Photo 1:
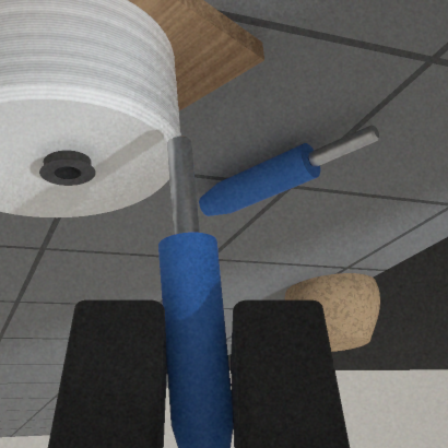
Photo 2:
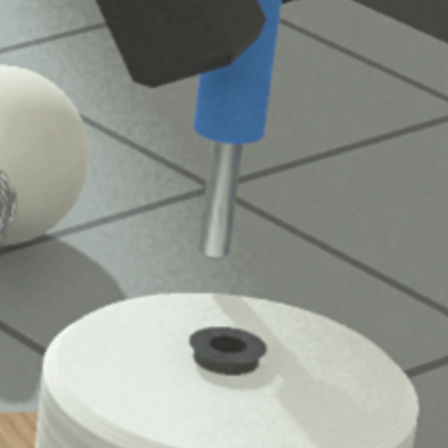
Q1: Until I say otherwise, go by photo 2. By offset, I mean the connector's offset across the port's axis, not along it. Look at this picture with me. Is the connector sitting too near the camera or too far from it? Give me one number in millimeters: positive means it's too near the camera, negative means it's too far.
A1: -22.6 mm
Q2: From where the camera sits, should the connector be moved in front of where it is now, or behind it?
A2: in front
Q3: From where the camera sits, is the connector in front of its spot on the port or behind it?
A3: behind
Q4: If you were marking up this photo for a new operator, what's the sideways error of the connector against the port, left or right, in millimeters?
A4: Left, 3.2 mm
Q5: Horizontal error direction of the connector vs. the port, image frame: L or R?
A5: L
